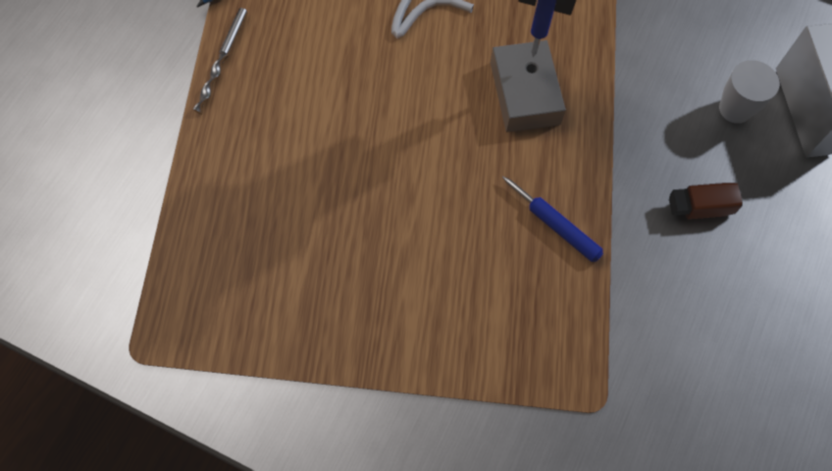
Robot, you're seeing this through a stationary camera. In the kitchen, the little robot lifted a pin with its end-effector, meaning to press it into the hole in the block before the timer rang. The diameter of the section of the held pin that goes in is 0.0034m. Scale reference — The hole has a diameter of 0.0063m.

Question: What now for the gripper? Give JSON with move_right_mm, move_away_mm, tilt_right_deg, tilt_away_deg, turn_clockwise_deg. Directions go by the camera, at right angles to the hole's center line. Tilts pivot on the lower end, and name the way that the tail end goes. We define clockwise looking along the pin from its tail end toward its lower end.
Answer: {"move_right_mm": 0.8, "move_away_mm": -0.1, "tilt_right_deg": 0, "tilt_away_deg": 1, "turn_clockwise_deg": 0}
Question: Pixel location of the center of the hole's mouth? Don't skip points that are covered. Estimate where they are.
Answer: [531, 67]
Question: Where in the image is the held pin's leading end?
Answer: [533, 56]
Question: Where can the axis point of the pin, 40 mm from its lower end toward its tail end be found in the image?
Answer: [544, 12]
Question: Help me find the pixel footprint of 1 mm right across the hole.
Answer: 1.8
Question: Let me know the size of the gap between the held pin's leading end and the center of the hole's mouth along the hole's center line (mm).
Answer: 10.3 mm
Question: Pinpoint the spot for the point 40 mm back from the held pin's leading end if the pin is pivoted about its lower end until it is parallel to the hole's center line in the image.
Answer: [544, 11]
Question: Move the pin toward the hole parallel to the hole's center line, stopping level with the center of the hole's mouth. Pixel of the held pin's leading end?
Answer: [530, 67]
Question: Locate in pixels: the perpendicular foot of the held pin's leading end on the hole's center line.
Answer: [534, 57]
